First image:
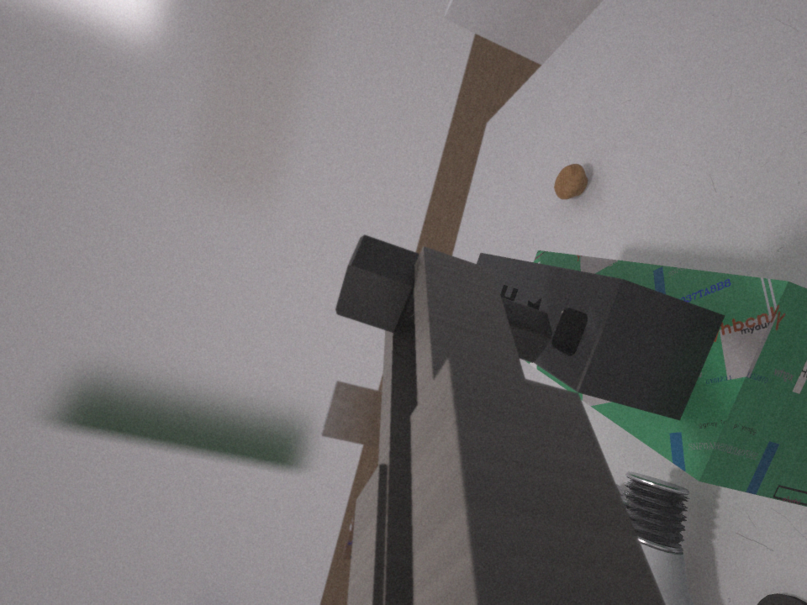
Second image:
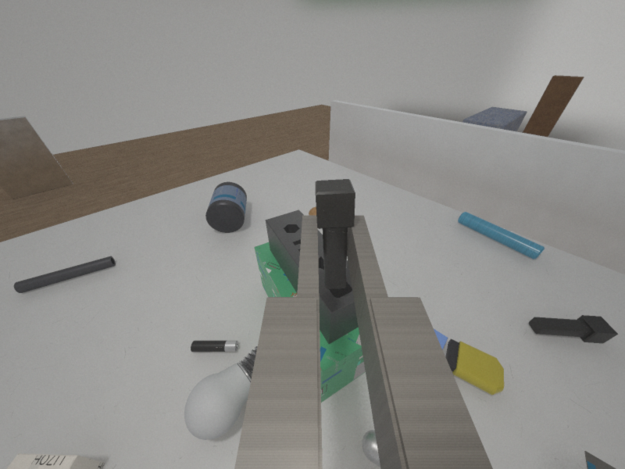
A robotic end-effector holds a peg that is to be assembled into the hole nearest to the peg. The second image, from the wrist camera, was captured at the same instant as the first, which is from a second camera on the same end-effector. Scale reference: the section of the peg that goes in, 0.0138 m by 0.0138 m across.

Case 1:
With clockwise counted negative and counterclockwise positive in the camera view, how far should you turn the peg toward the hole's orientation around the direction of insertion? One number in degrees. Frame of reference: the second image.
+29.7°
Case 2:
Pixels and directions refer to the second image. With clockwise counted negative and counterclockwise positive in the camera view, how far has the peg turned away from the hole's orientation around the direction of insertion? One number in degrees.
-29.7°
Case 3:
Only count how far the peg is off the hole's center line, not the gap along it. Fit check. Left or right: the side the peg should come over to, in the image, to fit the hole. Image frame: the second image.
Right
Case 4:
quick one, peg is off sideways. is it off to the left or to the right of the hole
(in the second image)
to the left
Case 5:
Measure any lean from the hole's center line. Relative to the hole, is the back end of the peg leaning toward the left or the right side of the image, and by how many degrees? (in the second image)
Toward the left side, 4.3 degrees
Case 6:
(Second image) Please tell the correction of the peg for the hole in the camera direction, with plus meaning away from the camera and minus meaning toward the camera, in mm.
+4.0 mm
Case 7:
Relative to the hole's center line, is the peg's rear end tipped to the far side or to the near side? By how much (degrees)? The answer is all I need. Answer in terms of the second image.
6.9° to the far side
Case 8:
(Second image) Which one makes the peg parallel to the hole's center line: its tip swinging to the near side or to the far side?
far side
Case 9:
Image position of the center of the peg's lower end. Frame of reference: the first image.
(539, 337)
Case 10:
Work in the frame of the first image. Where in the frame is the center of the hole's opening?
(568, 330)
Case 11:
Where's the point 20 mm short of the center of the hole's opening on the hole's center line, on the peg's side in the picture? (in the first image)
(517, 314)
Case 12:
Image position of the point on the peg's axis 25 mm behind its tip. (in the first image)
(469, 314)
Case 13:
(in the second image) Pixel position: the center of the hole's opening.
(339, 286)
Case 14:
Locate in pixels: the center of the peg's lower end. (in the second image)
(335, 281)
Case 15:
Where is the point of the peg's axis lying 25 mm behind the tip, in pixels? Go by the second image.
(334, 250)
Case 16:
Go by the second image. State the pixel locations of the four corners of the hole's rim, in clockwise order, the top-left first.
(324, 283), (341, 275), (354, 290), (336, 298)
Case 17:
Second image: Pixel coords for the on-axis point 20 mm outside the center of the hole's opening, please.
(341, 267)
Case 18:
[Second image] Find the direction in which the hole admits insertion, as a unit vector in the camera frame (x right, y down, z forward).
[0.00, 0.78, 0.63]
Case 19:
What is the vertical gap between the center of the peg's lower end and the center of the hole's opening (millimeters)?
10.2
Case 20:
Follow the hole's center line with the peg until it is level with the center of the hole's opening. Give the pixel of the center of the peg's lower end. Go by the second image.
(334, 290)
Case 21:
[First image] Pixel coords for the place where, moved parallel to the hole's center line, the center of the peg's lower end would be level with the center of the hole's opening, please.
(565, 345)
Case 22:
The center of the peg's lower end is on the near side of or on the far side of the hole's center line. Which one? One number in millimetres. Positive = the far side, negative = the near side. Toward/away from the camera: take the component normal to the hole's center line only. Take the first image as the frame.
-0.8
